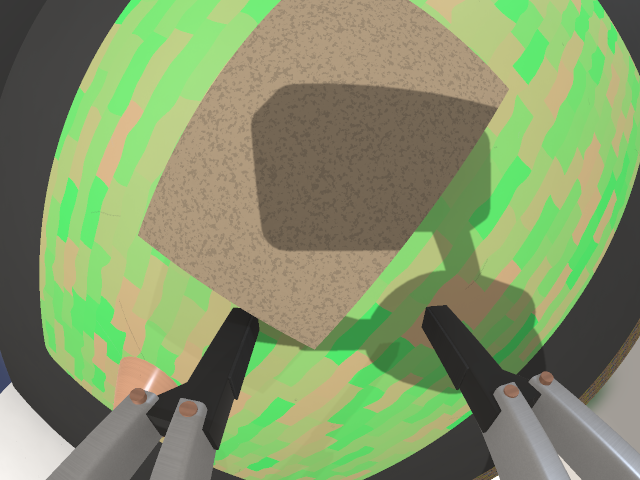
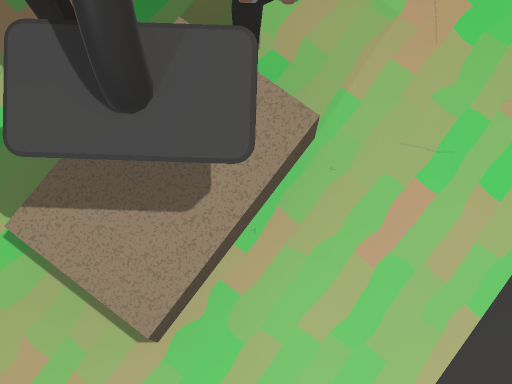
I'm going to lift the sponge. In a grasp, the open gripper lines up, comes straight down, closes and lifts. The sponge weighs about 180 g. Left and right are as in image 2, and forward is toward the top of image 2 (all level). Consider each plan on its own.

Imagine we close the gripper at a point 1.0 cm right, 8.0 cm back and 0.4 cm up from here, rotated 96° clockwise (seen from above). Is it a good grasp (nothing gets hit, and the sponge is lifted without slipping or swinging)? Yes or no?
No

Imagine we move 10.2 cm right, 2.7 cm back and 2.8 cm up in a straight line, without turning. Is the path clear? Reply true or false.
false
